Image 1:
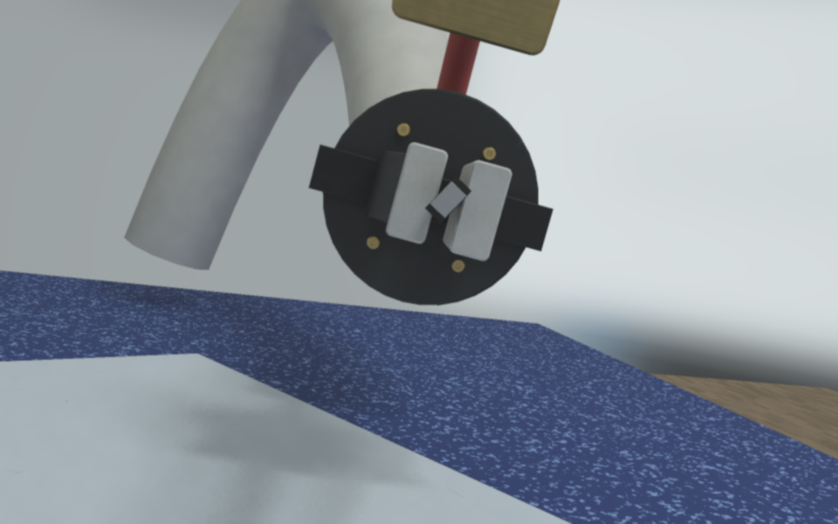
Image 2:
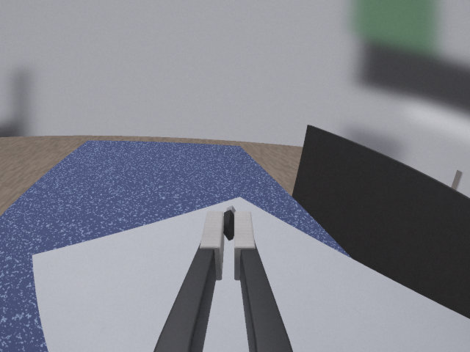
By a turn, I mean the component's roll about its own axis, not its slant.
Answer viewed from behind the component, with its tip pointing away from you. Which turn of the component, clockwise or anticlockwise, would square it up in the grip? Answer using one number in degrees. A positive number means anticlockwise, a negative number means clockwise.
-29

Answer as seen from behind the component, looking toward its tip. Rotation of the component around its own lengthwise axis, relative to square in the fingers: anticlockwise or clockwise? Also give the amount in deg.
anticlockwise, 29°

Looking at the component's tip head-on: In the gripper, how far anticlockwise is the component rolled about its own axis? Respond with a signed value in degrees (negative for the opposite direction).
-29
